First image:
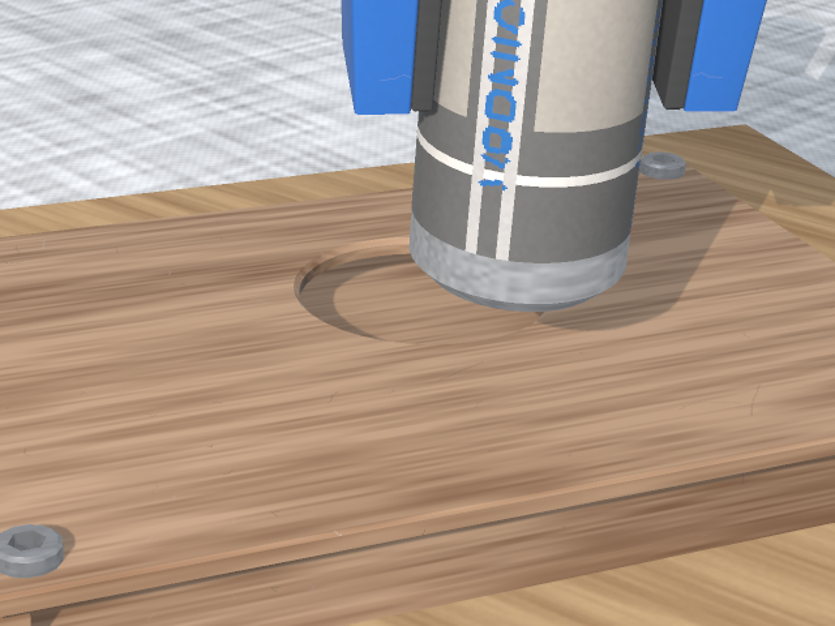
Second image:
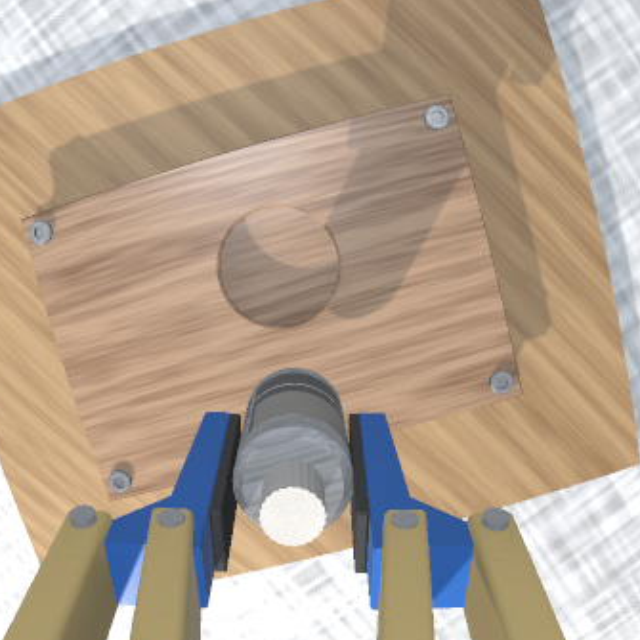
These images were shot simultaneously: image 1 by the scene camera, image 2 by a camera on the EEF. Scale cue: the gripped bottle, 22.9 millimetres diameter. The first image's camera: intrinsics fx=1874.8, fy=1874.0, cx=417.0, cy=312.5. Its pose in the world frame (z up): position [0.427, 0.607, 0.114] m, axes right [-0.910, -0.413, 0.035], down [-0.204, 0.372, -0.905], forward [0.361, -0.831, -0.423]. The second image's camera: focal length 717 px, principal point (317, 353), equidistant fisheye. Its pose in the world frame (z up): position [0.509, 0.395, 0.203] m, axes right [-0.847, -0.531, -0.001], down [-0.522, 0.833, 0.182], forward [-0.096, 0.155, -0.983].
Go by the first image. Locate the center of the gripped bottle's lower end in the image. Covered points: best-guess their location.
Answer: (515, 268)
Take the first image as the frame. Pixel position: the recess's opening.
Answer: (423, 287)
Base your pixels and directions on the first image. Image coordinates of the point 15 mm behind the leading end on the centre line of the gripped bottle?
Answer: (529, 138)
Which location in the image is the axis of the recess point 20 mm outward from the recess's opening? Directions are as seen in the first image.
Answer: (429, 136)
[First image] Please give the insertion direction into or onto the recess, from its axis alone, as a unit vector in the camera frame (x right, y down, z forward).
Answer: [-0.04, 0.91, 0.42]
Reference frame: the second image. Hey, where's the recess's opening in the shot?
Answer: (278, 266)
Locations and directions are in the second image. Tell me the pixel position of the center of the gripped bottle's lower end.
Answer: (294, 410)
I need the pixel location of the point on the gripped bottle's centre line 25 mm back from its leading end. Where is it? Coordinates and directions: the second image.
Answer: (293, 449)
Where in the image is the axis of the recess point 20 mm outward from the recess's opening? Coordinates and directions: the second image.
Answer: (273, 272)
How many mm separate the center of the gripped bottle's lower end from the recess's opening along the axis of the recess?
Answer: 17.3 mm
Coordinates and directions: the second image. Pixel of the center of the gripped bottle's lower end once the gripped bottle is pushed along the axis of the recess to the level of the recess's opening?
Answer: (296, 394)
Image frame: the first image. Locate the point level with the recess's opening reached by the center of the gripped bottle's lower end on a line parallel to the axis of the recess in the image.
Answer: (506, 413)
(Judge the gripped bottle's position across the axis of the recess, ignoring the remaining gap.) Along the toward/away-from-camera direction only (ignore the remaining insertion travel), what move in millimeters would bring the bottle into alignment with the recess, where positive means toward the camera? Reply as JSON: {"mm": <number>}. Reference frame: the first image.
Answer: {"mm": -32.4}
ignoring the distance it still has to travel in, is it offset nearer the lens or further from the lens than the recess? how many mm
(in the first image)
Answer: nearer the lens, 32.4 mm
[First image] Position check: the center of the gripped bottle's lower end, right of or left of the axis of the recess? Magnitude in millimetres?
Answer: 10.4 mm right
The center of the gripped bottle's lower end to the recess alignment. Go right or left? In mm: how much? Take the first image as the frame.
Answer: 10.4 mm left
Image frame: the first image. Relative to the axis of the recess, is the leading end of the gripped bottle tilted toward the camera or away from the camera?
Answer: Away
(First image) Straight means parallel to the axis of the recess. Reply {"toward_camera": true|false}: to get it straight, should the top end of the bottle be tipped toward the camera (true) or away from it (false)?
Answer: {"toward_camera": false}
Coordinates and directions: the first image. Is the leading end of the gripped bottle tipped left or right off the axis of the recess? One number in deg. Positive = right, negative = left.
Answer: -2
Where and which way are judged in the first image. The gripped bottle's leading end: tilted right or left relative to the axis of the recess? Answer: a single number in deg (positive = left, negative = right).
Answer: 2
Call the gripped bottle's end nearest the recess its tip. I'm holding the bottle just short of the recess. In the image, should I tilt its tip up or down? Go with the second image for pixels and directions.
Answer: Down
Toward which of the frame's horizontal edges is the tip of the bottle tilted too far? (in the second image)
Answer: Toward the top edge
